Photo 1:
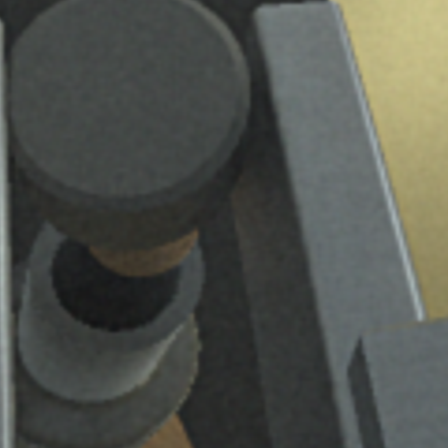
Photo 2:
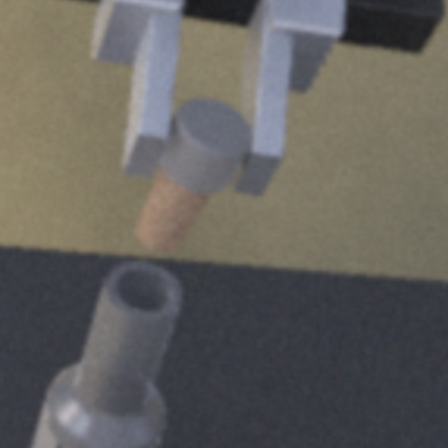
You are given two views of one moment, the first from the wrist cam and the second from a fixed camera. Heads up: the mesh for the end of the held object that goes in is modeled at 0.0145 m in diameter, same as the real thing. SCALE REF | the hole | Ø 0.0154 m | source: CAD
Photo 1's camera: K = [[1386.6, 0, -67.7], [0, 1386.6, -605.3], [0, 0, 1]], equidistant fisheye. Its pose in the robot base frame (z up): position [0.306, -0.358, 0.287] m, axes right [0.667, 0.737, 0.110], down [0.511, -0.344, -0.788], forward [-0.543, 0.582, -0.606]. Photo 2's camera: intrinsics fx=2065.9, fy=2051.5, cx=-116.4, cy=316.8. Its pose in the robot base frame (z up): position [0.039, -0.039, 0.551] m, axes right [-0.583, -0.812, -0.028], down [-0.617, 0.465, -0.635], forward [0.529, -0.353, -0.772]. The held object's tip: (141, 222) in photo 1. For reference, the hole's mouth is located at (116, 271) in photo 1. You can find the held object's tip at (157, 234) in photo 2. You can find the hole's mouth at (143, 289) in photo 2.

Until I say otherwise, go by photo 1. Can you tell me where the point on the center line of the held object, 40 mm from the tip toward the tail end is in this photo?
(123, 97)
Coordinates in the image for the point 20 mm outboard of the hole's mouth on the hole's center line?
(132, 229)
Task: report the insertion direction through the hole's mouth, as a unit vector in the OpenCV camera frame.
[0.03, 0.76, 0.65]
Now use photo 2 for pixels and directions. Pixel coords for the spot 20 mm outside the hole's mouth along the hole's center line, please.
(159, 239)
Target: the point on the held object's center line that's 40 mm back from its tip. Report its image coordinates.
(213, 129)
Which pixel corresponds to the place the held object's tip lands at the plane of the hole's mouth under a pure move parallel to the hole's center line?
(140, 289)
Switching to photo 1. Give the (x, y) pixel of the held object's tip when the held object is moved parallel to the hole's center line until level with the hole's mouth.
(122, 269)
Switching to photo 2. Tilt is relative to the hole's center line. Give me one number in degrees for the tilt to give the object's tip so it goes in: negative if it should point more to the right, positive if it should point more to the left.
-8°
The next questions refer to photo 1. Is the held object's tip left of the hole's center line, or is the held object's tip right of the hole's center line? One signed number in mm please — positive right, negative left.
0.8
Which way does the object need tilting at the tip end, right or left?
Left
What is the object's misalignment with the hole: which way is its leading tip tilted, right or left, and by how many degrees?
Right, 8 degrees
